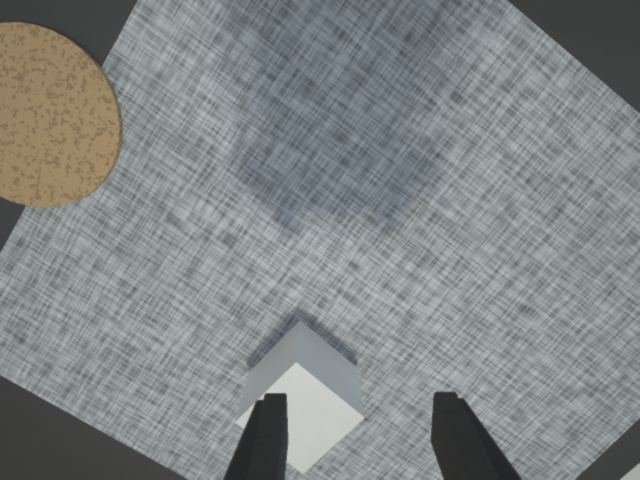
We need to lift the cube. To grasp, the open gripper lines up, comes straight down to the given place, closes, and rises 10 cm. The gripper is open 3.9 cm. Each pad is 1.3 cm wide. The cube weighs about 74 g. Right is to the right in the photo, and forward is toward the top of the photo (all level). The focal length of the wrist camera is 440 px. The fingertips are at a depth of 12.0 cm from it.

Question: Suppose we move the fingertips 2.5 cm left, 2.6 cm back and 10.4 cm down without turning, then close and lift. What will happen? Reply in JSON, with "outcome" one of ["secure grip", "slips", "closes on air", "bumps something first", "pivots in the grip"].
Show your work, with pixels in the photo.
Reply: Open fingertips: (255, 330) and (330, 329)
Their height above the table: 1.5 cm
Way in: clear.
The fingers overlap it by 2.8 cm from their tips.
They meet a corner or a slope.
That's too steep for friction to hold.
Answer: {"outcome": "slips"}
